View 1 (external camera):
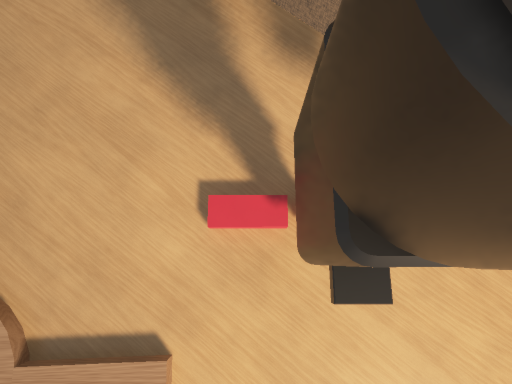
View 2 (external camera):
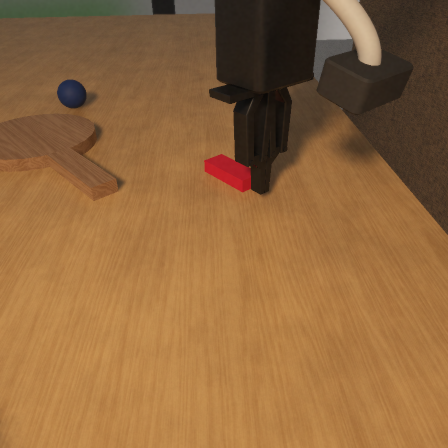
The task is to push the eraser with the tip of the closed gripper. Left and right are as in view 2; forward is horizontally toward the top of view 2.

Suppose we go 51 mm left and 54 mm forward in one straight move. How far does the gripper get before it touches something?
About 13 mm
